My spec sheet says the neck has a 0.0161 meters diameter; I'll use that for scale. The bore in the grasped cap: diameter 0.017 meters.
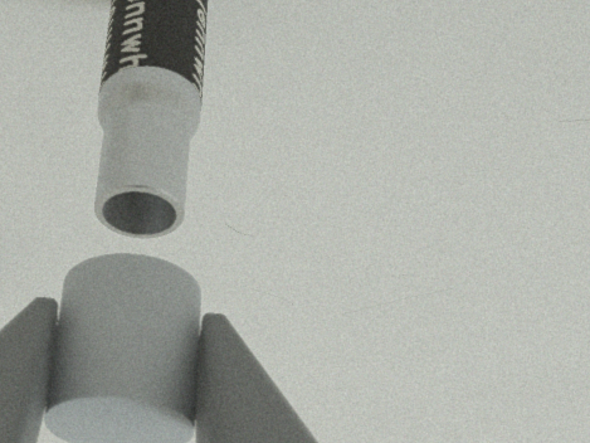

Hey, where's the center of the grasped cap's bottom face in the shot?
[132, 289]
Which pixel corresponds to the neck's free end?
[139, 213]
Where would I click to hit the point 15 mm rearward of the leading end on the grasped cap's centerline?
[123, 384]
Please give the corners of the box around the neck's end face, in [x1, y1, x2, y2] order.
[93, 186, 184, 239]
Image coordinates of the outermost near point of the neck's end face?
[141, 186]
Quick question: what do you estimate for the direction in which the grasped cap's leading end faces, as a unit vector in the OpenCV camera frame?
[0.05, -0.86, 0.51]
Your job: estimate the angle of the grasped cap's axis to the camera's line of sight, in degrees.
60
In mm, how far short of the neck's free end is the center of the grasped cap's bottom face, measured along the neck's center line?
26 mm
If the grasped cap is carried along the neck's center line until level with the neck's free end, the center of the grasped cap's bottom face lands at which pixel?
[146, 149]
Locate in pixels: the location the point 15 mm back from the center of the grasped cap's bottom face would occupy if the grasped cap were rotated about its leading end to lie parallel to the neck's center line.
[123, 384]
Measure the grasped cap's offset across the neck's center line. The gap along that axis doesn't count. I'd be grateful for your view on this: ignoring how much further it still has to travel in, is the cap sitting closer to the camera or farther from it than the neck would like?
closer
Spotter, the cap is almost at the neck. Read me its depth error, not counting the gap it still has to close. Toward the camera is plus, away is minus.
+18 mm
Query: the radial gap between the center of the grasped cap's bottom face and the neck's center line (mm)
18
